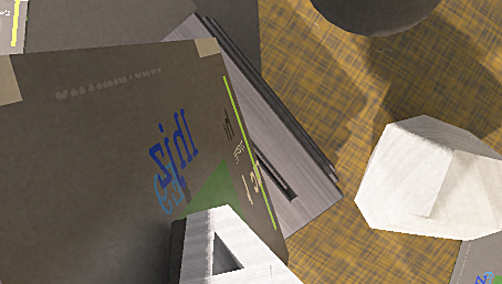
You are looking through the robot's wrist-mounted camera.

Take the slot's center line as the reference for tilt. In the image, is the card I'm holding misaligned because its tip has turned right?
Yes
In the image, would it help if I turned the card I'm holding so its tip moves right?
No
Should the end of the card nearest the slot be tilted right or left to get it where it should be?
left
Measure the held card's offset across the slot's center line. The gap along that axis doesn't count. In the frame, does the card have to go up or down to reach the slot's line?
It has to go down in the frame.
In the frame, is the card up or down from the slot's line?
It's up from the line in the frame.
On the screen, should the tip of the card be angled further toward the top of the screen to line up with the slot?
No
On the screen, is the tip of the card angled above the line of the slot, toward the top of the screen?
Yes
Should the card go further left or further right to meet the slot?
left
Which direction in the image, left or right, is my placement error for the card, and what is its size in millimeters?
Right, 7.7 mm
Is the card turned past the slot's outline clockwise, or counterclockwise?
clockwise
